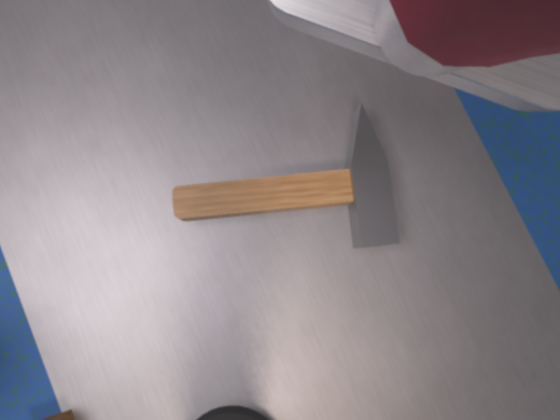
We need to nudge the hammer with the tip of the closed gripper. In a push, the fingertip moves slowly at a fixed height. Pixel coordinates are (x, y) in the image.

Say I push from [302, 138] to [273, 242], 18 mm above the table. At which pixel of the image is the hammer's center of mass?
[359, 190]

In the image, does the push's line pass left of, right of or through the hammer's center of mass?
Left of it

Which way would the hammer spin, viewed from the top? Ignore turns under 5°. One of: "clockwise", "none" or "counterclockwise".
counterclockwise
